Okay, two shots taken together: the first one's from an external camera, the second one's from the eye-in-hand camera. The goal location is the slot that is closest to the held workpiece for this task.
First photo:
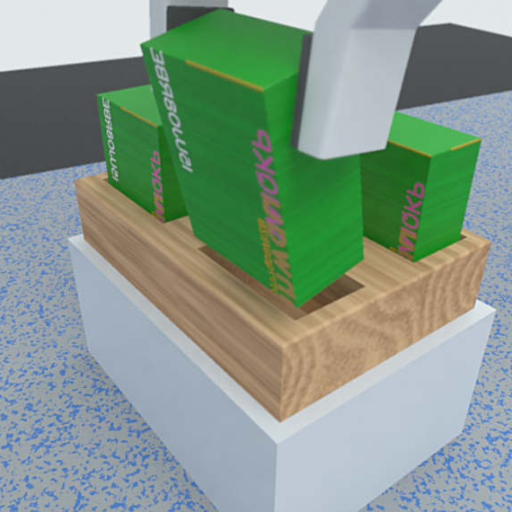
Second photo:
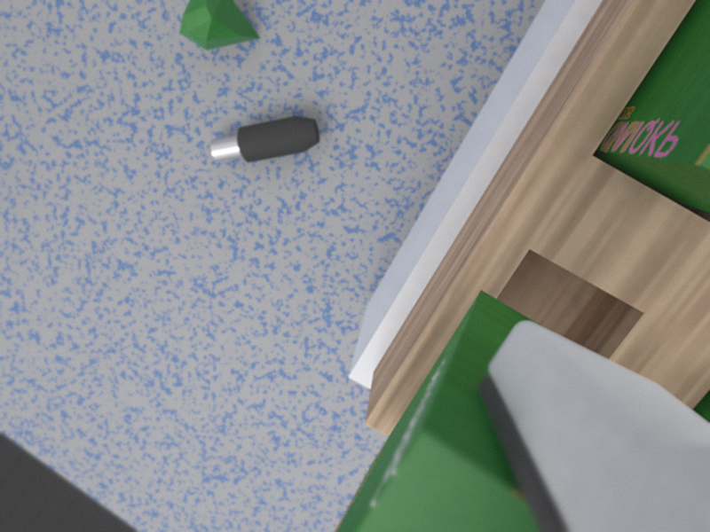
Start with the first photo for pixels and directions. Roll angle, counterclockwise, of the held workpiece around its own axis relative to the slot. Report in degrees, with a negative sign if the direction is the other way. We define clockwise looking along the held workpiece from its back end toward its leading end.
1
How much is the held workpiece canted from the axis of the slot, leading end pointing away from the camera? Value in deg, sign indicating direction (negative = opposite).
10
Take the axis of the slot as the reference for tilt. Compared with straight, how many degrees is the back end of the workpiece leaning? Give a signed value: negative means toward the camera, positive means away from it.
-10°
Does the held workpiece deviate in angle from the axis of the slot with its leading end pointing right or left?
right
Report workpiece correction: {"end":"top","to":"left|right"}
{"end":"top","to":"right"}
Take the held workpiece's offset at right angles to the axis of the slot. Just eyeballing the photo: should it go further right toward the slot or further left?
It should go further right.
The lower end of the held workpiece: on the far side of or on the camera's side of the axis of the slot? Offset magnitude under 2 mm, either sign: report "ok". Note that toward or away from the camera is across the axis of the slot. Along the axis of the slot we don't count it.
camera's side
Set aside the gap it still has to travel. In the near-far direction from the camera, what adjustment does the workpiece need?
Move it farther from the camera.
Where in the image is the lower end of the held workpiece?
(274, 247)
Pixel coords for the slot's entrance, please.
(277, 266)
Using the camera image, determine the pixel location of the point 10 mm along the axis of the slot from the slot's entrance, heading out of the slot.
(277, 241)
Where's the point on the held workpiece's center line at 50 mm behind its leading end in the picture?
(247, 97)
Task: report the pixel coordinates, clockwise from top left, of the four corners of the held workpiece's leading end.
(194, 236), (256, 198), (364, 260), (296, 309)
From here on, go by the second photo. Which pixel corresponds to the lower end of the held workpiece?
(475, 414)
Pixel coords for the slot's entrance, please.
(521, 372)
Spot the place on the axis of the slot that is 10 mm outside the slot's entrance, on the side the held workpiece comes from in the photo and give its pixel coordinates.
(530, 392)
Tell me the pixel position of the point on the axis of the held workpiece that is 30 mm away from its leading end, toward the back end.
(458, 492)
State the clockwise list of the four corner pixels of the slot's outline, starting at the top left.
(529, 249), (644, 313), (514, 481), (411, 425)
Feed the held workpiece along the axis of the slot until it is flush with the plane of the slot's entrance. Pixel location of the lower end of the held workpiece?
(469, 382)
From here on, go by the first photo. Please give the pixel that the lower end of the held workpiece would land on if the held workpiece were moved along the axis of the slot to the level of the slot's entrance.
(272, 287)
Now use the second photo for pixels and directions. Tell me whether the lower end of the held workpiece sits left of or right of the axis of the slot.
left
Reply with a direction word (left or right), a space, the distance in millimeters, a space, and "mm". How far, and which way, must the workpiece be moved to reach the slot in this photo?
right 13 mm
